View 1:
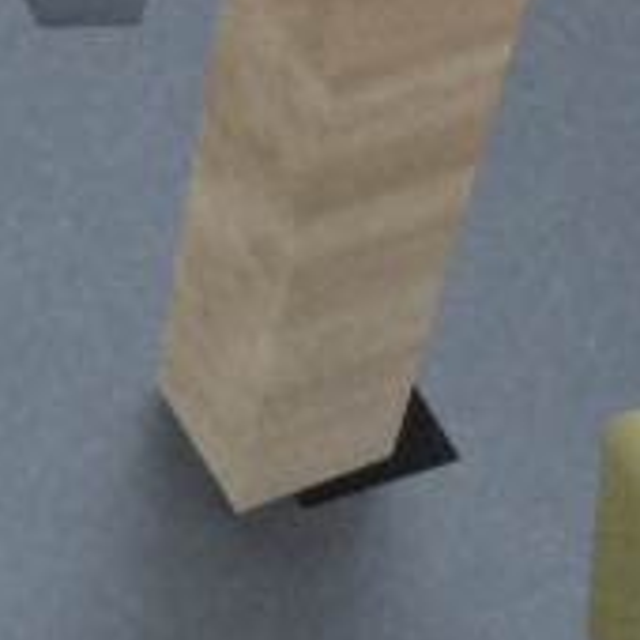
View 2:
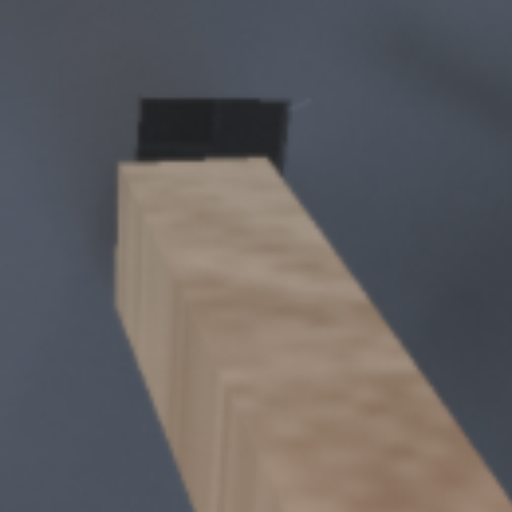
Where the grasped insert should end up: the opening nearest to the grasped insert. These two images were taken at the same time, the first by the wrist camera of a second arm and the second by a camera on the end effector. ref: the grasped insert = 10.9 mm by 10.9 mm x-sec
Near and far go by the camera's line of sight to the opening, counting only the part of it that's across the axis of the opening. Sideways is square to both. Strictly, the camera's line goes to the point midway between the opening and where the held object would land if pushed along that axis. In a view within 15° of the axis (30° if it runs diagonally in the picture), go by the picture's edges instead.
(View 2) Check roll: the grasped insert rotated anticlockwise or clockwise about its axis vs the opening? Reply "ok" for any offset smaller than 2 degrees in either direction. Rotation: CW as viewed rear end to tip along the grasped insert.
anticlockwise
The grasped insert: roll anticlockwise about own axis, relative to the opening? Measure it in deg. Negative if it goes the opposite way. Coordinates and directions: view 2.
3
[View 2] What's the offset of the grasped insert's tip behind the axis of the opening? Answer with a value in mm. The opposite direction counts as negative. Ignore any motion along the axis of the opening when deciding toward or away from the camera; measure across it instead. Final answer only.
3.1
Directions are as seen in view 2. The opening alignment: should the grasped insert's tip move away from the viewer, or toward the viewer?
toward
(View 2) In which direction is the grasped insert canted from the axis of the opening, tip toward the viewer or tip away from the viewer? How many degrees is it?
0 degrees
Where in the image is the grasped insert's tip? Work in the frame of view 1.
[271, 420]
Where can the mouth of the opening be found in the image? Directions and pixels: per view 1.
[342, 416]
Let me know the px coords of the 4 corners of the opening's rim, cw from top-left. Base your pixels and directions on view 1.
[225, 373], [380, 327], [461, 459], [302, 510]
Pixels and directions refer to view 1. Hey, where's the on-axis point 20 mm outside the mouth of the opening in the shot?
[396, 208]
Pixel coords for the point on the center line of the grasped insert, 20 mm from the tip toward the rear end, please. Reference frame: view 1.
[319, 212]
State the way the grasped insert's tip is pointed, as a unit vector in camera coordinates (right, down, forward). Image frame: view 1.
[-0.04, 0.62, 0.78]
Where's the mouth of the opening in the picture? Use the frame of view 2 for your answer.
[209, 172]
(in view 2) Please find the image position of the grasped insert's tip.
[190, 230]
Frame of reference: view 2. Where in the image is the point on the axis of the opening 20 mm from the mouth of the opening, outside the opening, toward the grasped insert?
[273, 276]
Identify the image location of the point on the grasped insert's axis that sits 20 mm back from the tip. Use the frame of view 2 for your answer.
[249, 341]
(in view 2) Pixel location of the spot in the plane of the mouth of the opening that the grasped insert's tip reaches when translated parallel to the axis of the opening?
[189, 230]
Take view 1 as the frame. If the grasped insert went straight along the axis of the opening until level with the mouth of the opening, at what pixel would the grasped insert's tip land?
[271, 422]
